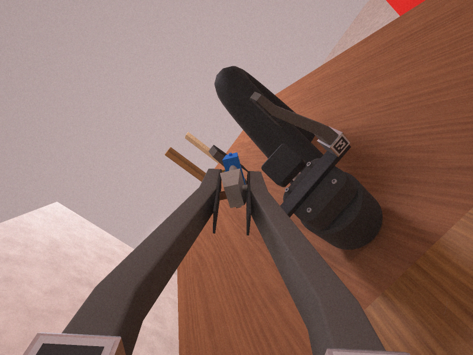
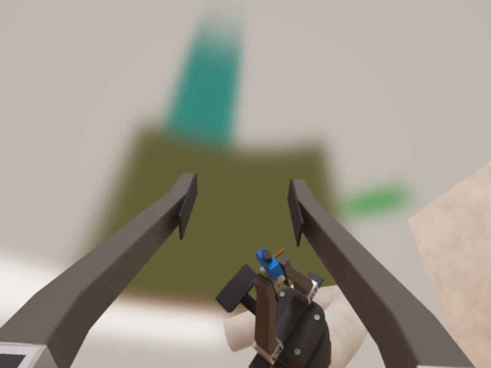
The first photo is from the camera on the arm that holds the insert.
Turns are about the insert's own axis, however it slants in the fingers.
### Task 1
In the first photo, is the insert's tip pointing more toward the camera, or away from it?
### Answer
away
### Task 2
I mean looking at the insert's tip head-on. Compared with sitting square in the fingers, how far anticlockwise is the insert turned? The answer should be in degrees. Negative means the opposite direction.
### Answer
-18
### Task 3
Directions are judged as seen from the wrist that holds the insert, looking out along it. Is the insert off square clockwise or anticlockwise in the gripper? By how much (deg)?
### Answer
anticlockwise, 18°
